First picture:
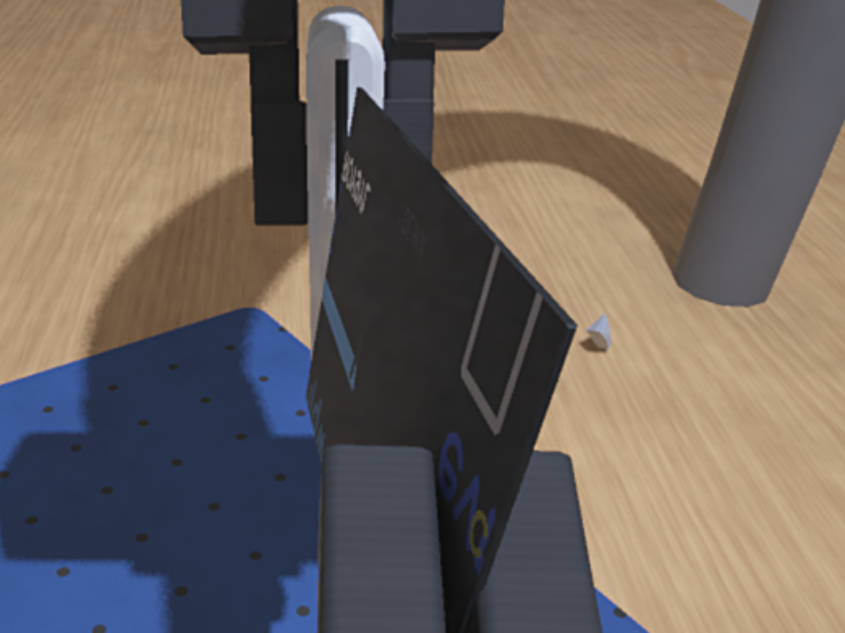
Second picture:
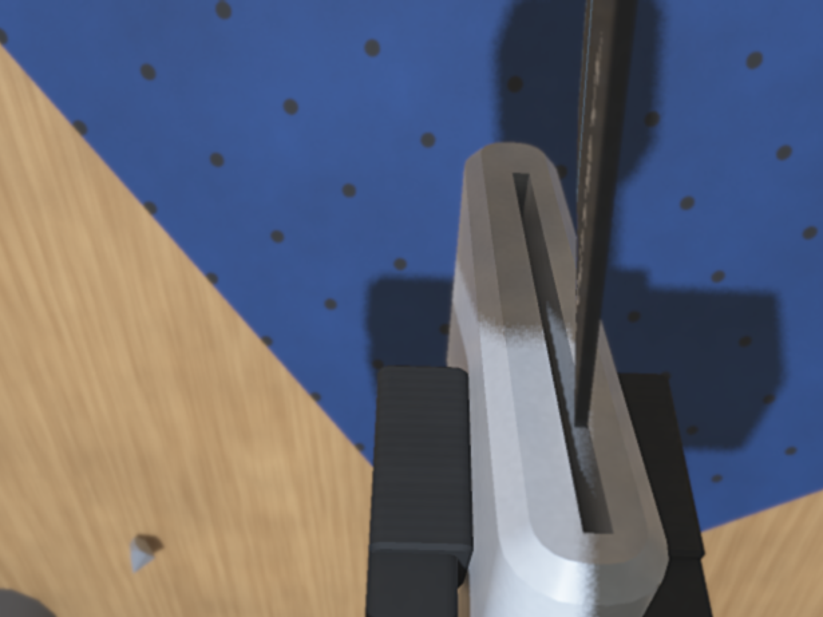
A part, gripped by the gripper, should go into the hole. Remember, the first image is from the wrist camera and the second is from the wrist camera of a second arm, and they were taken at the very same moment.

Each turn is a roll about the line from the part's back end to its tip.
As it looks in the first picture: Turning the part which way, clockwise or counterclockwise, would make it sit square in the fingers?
Counterclockwise

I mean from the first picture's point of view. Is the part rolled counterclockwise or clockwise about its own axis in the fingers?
Clockwise

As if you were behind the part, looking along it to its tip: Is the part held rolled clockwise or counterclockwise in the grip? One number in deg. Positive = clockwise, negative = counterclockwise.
7

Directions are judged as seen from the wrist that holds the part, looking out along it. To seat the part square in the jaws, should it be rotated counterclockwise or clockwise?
Counterclockwise
